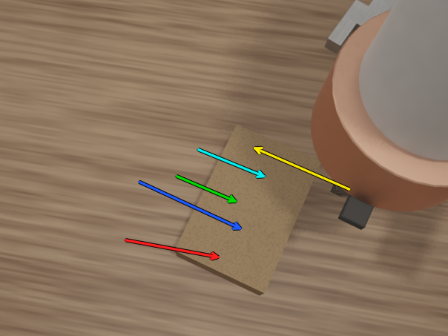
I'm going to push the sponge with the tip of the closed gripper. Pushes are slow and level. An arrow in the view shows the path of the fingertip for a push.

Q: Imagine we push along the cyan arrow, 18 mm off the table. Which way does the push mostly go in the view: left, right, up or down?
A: right

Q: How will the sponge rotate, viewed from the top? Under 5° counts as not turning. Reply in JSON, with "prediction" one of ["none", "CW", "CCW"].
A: {"prediction": "CW"}
